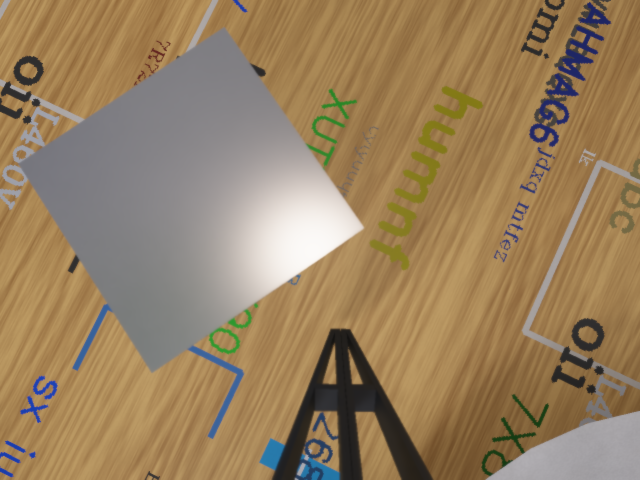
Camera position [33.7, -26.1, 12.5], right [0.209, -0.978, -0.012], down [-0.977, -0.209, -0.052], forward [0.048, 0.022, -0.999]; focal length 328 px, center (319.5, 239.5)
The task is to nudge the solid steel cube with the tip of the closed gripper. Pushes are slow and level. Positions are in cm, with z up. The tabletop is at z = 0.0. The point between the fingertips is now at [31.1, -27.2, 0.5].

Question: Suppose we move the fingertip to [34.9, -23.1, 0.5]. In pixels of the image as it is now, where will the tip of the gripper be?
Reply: [251, 206]

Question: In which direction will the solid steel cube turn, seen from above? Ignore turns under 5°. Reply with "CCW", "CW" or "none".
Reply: CCW
